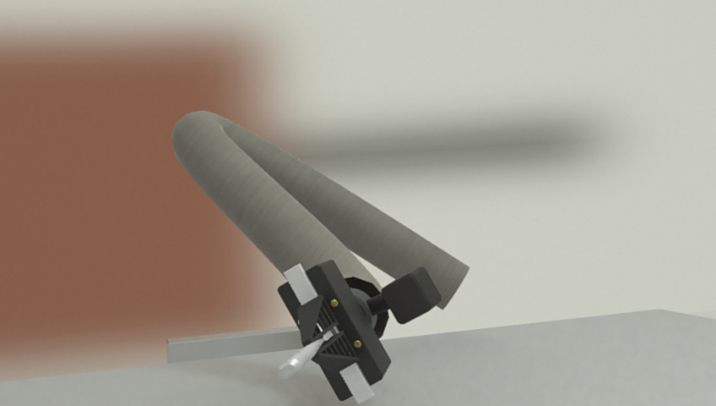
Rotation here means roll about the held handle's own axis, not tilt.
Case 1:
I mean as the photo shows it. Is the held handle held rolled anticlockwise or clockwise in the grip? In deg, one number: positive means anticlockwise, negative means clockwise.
+5

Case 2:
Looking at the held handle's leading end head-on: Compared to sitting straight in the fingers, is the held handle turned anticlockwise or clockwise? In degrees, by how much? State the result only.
5° anticlockwise

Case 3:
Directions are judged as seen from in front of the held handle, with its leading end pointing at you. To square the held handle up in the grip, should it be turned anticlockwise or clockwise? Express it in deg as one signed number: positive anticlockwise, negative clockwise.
-5
